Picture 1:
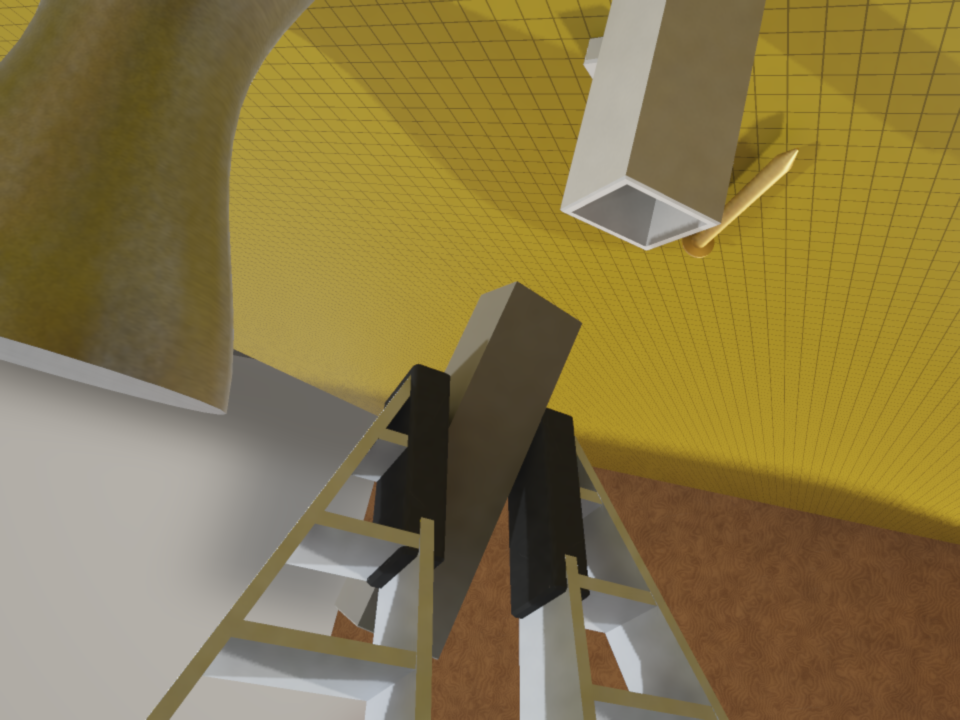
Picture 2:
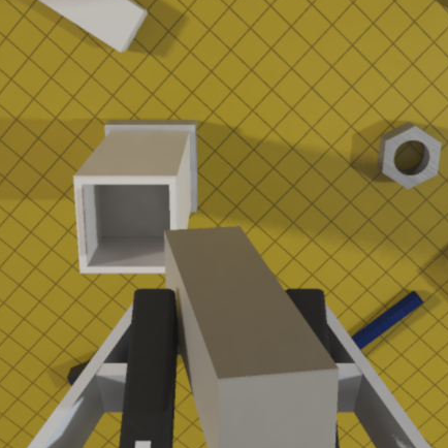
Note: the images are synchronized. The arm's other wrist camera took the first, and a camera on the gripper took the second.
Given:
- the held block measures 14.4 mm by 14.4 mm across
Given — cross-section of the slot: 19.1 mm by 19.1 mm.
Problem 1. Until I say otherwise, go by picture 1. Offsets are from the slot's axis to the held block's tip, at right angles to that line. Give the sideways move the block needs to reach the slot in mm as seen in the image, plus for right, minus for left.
+15 mm
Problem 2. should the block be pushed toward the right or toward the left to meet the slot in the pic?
toward the right
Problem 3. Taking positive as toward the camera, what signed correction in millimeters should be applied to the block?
-8 mm
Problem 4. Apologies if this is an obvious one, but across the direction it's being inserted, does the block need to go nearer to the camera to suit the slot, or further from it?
further
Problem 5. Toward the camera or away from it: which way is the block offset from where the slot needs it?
Toward
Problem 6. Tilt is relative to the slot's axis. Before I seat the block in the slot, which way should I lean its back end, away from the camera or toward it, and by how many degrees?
Away from the camera, by 5 degrees.
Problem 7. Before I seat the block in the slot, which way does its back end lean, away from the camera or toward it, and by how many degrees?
Toward the camera, by 5 degrees.
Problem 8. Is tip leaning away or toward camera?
away
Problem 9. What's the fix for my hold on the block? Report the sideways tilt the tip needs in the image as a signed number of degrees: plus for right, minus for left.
-9°
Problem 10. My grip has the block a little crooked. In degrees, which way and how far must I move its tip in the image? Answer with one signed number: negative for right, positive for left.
9°
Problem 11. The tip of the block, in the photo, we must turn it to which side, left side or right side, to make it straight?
left
